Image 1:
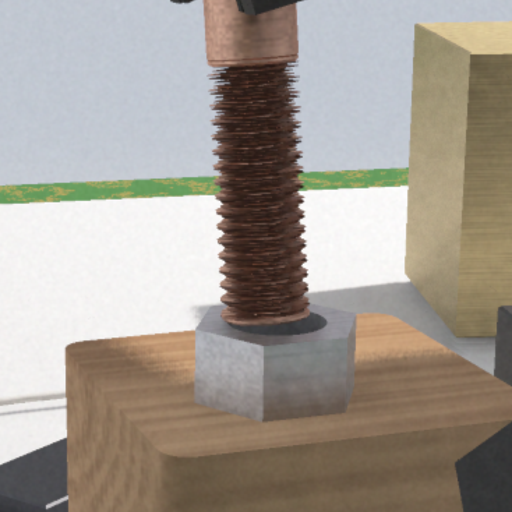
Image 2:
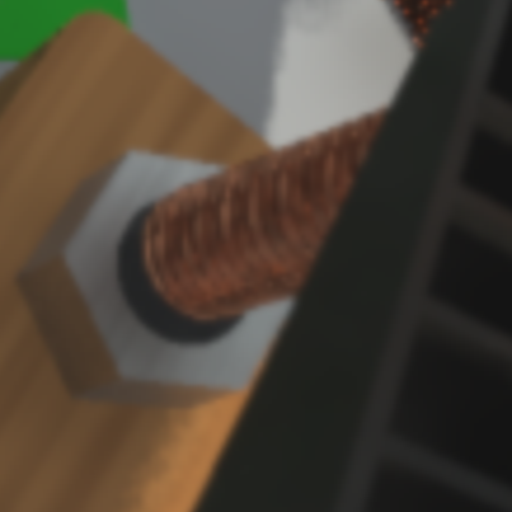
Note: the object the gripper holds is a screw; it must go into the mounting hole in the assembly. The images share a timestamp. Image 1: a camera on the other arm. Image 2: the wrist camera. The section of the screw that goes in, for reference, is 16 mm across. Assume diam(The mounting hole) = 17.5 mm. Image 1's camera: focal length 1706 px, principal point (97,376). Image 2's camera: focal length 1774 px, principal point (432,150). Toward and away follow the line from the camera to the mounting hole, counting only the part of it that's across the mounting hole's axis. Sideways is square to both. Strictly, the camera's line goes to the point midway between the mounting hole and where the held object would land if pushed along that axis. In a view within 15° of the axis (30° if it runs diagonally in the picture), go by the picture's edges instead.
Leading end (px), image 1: (265,317)
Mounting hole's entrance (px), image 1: (276,321)
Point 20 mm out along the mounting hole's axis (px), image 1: (278,209)
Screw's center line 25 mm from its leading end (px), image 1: (258,174)
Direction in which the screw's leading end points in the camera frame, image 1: [0.07, 0.97, 0.22]
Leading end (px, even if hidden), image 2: (199,253)
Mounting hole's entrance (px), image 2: (187,270)
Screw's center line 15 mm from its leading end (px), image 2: (276,226)
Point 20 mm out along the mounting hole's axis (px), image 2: (274,227)
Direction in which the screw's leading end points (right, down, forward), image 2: [-0.65, 0.23, 0.72]
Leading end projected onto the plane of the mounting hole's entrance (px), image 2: (195,255)
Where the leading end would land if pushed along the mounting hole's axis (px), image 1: (265,322)

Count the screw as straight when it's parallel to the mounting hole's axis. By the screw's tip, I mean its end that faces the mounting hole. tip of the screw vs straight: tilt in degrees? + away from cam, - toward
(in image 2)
-4°

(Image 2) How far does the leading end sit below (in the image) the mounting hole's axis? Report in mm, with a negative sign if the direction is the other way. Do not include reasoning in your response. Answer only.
-1.1

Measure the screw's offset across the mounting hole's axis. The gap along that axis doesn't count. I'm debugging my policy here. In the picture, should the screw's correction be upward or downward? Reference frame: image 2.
Downward

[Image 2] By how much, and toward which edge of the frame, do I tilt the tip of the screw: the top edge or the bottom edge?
4° toward the bottom edge

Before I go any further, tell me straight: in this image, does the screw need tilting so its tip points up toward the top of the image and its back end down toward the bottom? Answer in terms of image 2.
No

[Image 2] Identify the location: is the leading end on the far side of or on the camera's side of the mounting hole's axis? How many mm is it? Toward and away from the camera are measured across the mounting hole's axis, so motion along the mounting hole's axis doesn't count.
1.8 mm to the far side

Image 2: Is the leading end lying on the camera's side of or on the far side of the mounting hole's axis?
Far side
